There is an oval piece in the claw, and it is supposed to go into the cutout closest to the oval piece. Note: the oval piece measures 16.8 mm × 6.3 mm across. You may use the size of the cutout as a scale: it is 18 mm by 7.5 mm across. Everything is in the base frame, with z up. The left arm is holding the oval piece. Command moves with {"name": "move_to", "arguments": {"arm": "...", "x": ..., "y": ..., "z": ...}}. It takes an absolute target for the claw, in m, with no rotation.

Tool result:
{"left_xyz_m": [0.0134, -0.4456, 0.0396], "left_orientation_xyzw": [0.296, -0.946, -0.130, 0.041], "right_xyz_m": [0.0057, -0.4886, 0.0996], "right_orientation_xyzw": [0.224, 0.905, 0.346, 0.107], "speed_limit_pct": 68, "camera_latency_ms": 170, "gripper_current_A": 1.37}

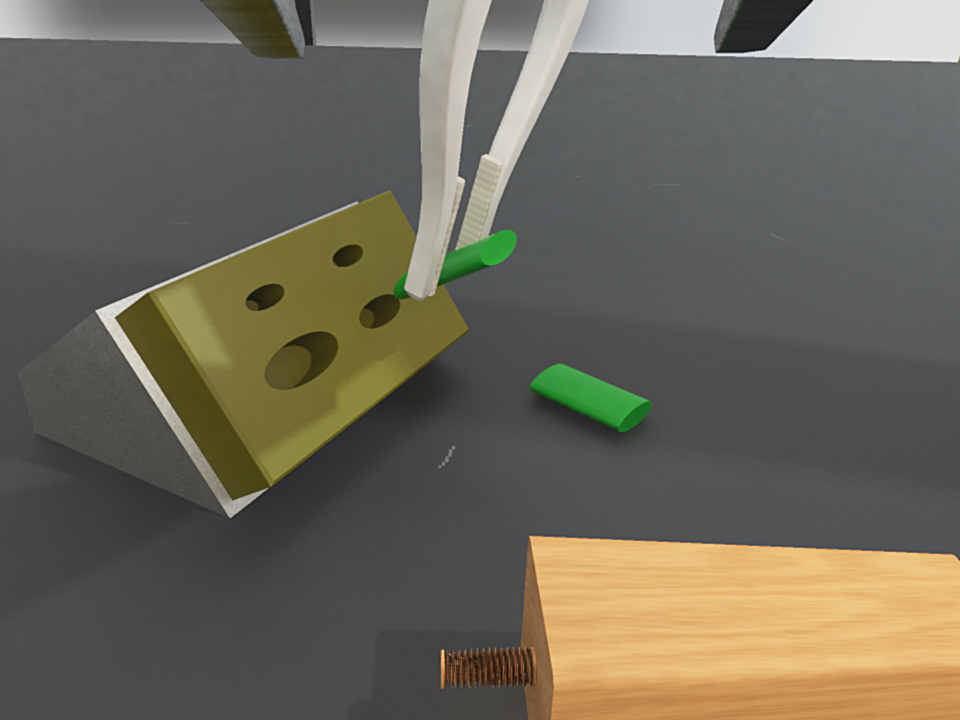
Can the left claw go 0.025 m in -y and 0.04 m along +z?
{"name": "move_to", "arguments": {"arm": "left", "x": 0.0134, "y": -0.4706, "z": 0.0796}}
